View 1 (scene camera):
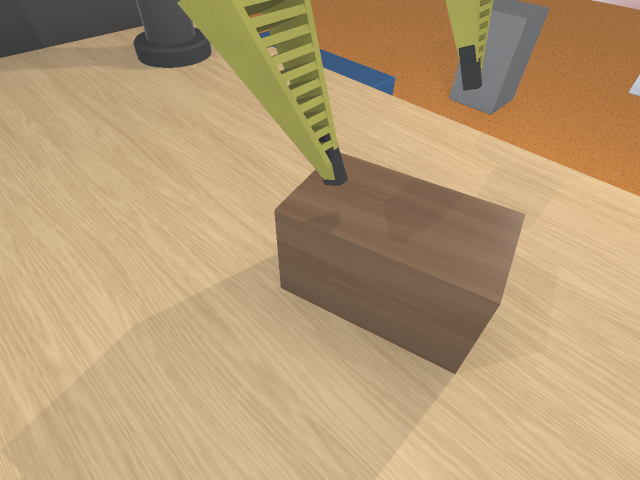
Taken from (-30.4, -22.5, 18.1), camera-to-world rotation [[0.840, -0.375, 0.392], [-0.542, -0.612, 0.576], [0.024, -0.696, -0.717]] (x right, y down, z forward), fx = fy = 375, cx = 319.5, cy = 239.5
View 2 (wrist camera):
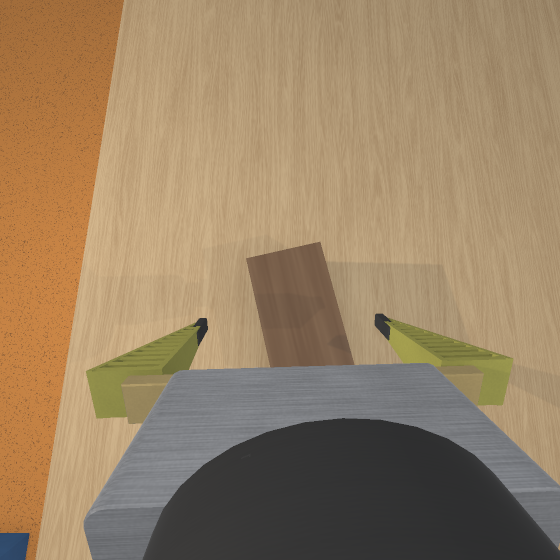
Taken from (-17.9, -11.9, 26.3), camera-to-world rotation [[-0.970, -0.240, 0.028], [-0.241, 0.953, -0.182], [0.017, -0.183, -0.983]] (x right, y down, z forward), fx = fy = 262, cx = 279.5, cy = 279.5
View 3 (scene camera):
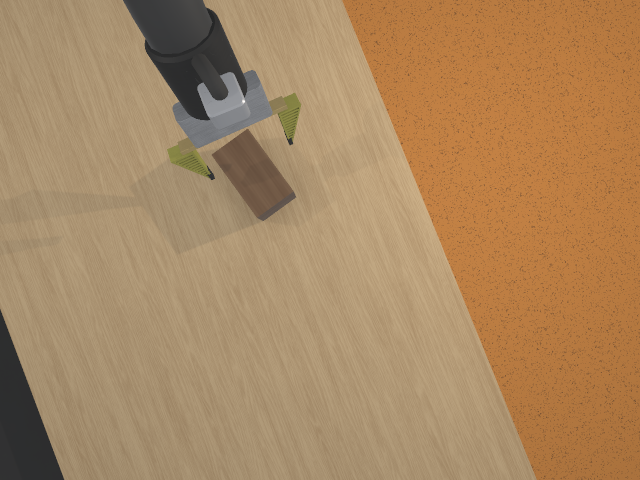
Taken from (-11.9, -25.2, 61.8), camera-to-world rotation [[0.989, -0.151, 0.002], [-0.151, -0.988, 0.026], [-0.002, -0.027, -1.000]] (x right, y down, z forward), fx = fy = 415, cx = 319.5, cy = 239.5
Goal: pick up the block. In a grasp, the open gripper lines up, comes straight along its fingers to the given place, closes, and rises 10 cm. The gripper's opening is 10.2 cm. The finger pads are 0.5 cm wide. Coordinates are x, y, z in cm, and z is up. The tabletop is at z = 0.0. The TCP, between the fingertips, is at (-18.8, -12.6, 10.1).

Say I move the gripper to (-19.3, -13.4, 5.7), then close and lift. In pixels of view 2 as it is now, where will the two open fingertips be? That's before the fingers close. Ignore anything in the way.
(232, 316) and (362, 312)

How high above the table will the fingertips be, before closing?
5.7 cm

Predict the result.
It's held firmly, and lifts cleanly.
